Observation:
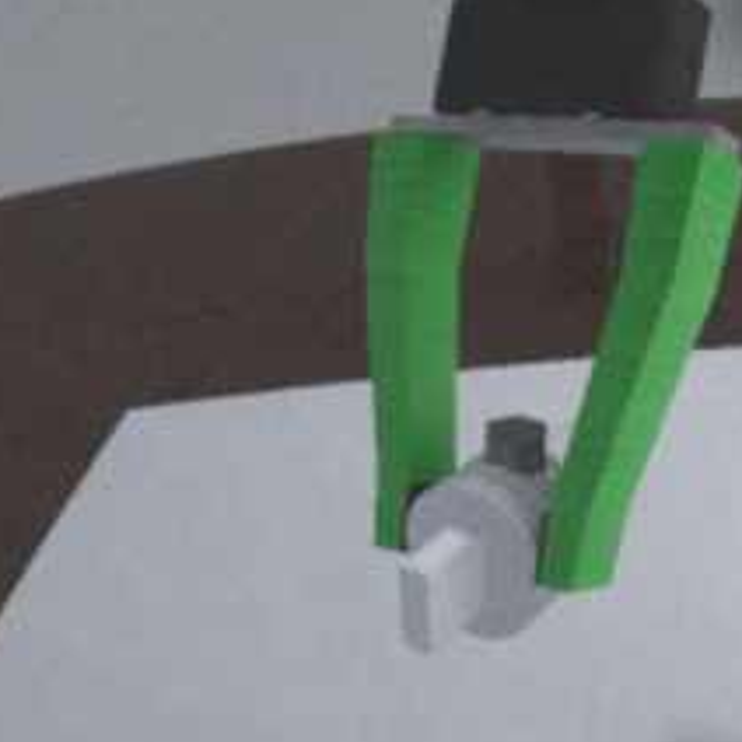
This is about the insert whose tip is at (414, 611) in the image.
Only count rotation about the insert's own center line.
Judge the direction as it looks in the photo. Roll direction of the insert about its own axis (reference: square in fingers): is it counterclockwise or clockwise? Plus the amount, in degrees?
Clockwise, 7°

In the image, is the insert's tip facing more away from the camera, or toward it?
Toward
